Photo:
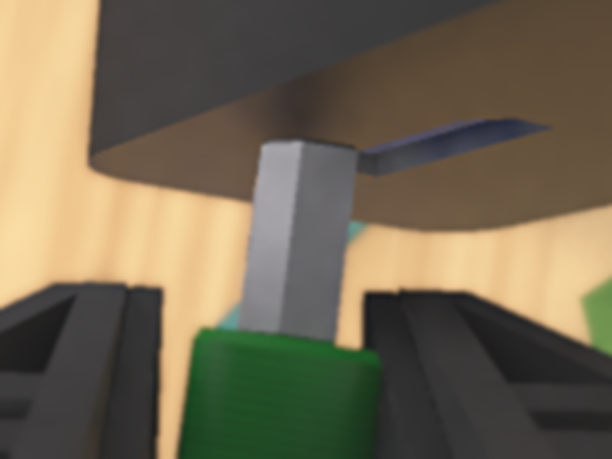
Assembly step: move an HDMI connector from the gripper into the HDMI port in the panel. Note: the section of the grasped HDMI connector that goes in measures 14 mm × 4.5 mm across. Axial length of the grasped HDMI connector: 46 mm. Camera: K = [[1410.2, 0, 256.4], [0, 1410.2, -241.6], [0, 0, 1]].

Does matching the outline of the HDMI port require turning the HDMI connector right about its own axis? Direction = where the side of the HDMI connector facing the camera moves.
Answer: Yes
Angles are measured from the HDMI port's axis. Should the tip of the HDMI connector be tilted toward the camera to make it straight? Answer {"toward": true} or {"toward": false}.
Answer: {"toward": false}
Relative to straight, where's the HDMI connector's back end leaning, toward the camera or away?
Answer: It's leaning away from the camera.
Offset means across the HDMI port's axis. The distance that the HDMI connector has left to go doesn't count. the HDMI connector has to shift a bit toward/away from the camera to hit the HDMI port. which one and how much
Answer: away, 4 mm
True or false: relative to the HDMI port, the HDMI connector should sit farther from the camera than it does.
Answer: True
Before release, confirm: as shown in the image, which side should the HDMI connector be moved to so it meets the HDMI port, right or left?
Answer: Right
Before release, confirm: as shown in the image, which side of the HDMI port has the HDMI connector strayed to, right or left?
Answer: Left
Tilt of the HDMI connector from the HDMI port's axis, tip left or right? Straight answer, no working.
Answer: Right
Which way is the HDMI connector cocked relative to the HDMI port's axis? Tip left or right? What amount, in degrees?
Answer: Right, 7°
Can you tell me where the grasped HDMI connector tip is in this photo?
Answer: [302, 162]
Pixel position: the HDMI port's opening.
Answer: [429, 147]
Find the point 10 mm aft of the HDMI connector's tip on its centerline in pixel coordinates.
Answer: [277, 369]
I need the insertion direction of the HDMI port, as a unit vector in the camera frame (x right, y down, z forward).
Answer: [0.02, -0.87, 0.49]
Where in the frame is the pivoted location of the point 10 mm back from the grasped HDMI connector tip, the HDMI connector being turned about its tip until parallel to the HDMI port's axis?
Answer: [303, 370]
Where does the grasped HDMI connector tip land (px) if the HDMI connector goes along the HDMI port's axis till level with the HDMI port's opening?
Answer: [302, 127]
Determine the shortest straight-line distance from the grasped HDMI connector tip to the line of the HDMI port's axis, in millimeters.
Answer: 8 mm
